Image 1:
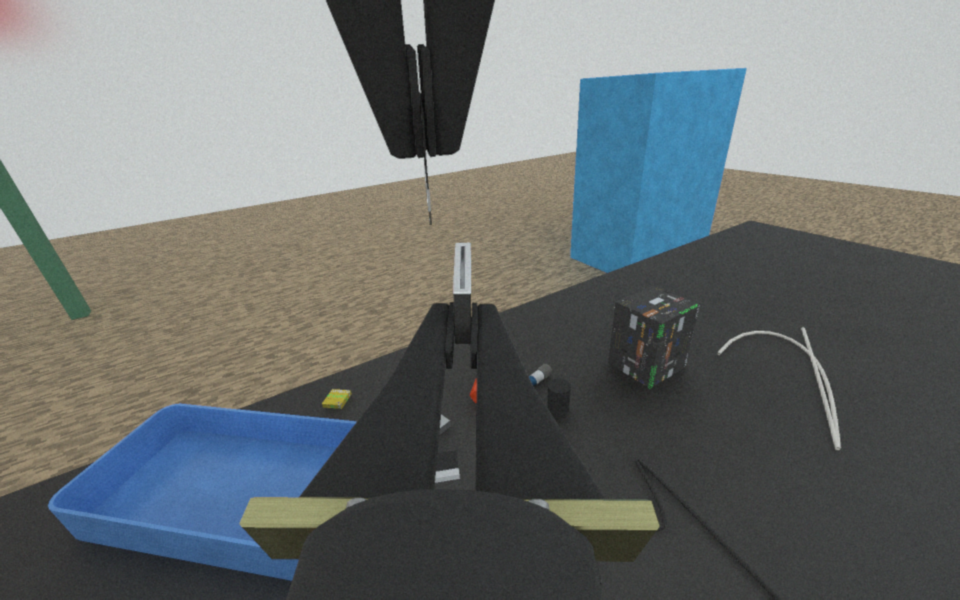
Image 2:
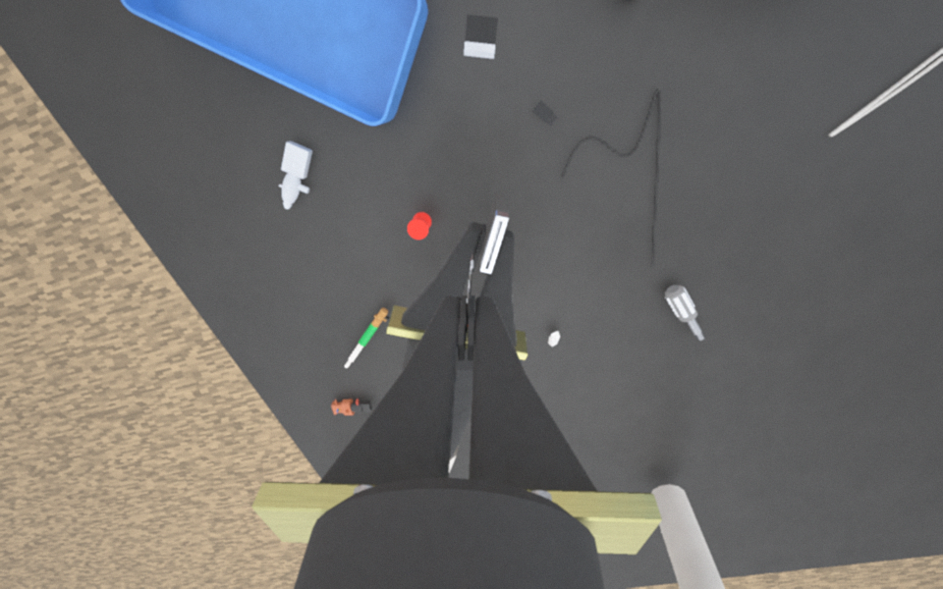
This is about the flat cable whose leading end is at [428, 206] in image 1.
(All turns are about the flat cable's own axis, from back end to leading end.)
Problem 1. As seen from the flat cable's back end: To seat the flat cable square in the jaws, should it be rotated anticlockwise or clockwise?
anticlockwise
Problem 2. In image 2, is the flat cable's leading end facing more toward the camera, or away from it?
away
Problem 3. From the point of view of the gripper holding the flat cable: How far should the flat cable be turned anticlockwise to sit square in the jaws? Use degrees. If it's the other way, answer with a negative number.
5.7
